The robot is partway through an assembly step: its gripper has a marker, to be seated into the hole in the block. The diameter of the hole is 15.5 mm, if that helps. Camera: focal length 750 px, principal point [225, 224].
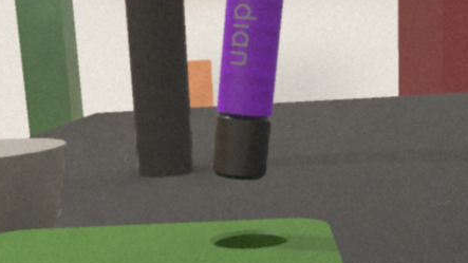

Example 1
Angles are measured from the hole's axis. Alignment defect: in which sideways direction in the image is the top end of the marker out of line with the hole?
Right
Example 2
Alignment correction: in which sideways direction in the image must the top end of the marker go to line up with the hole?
Left
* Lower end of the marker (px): [238, 176]
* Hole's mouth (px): [250, 238]
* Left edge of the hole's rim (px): [213, 240]
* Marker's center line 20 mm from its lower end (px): [247, 78]
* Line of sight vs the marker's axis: 81°
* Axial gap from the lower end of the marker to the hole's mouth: 13.3 mm
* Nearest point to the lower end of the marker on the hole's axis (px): [247, 176]
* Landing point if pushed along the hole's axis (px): [241, 238]
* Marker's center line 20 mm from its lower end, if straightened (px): [233, 78]
